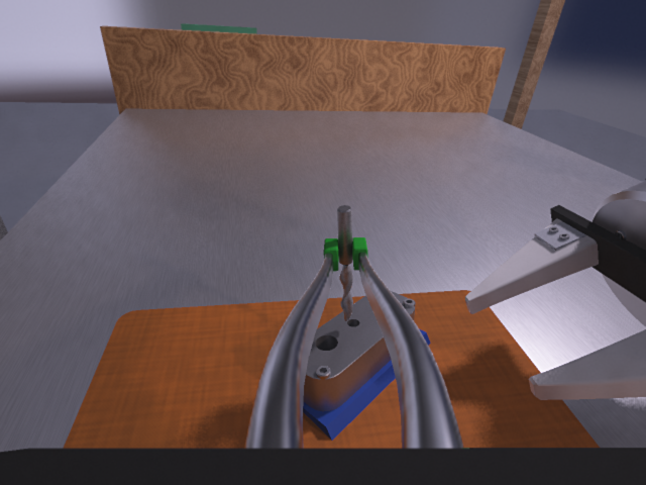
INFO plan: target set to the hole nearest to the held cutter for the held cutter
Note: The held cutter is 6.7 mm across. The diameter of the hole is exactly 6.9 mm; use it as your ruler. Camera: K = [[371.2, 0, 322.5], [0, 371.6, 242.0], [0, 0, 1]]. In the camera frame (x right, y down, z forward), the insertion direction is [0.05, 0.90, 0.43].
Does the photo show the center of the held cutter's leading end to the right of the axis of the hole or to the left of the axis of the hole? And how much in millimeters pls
3 mm left
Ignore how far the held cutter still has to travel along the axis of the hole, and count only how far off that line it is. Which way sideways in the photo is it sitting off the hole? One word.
left
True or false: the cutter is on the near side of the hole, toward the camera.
True
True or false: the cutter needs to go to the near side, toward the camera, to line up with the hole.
False
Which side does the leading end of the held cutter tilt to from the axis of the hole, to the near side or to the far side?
Far side
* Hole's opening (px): (353, 323)
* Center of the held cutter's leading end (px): (347, 317)
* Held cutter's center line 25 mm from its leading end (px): (346, 278)
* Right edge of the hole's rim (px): (359, 322)
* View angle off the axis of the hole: 52°
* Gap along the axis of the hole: 8 mm
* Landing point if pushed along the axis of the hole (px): (347, 329)
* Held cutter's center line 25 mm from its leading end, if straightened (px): (345, 276)
